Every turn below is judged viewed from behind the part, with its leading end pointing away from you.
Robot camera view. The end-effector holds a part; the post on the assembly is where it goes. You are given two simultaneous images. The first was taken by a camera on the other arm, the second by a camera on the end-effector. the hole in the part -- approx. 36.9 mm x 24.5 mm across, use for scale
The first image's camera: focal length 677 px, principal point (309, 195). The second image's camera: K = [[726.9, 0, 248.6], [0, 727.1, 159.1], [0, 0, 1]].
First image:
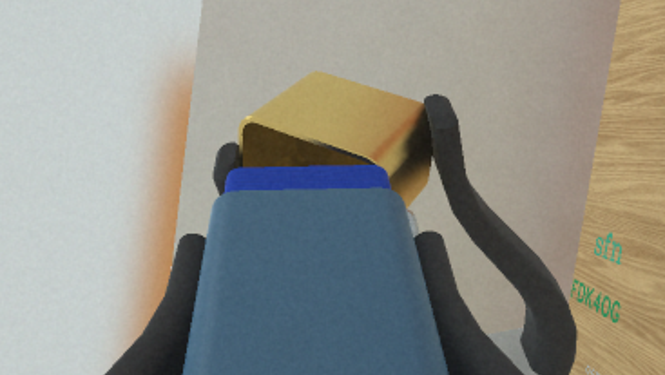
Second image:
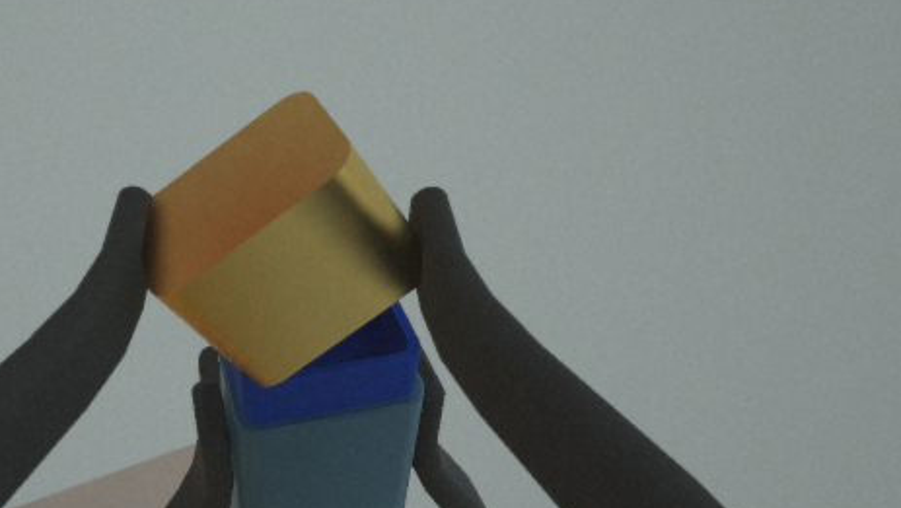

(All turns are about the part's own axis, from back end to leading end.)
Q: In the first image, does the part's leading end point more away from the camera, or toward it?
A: Toward

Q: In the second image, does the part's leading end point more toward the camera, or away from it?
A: Away

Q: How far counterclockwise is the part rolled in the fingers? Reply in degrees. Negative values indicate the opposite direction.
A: 19.8
